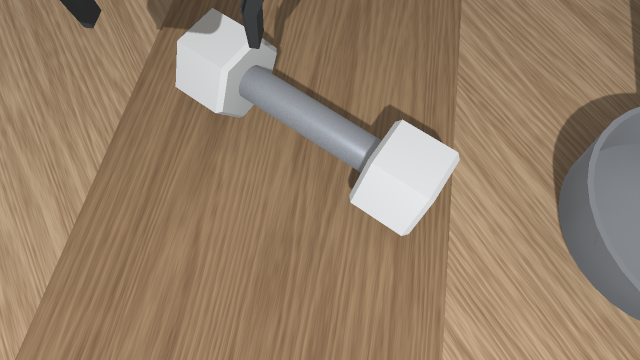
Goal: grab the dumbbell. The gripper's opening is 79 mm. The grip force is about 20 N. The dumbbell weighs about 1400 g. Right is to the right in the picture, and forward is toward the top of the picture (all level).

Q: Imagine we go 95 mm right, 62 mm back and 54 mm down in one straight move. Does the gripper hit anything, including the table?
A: Yes.
